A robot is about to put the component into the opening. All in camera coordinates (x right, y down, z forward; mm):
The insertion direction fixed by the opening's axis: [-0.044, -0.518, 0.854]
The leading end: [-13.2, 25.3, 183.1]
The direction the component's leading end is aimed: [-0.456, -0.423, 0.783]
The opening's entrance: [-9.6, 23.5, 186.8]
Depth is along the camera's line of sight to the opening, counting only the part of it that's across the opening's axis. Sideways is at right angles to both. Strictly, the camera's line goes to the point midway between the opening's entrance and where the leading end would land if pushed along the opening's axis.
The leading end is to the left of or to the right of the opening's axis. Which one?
Left
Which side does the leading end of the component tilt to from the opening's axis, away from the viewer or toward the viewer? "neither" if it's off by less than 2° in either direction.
Away
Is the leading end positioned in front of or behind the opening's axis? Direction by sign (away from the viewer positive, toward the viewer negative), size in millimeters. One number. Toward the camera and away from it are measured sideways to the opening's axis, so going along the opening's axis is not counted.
-0.3
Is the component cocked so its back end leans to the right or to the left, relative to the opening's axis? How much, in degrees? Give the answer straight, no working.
24° right
